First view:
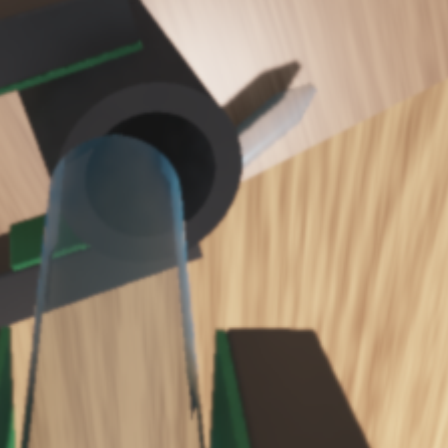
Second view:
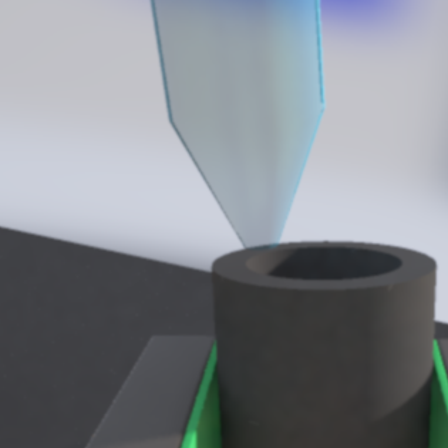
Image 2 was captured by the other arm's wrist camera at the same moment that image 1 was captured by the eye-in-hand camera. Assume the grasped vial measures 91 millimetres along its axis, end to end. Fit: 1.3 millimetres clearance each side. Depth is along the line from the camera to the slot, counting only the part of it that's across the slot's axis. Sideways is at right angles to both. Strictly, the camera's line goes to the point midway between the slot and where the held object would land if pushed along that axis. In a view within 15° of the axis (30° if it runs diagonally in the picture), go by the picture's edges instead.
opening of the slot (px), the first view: (150, 176)
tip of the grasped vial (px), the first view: (114, 149)
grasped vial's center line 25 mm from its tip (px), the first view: (114, 232)
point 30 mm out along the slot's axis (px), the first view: (204, 274)
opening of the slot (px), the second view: (324, 261)
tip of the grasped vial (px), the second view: (260, 243)
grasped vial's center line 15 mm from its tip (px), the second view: (247, 116)
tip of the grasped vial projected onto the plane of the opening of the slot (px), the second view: (261, 269)
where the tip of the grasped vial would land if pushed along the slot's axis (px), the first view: (110, 140)
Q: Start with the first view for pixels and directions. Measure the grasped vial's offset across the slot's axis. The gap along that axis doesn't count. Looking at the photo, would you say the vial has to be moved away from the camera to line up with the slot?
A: Yes
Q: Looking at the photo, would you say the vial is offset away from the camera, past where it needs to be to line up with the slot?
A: No
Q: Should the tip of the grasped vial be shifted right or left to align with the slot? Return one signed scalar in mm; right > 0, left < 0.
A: 2.8
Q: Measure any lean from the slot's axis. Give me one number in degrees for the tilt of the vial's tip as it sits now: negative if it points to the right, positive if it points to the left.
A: -11°
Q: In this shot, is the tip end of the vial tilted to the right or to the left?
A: It's tilted to the right.
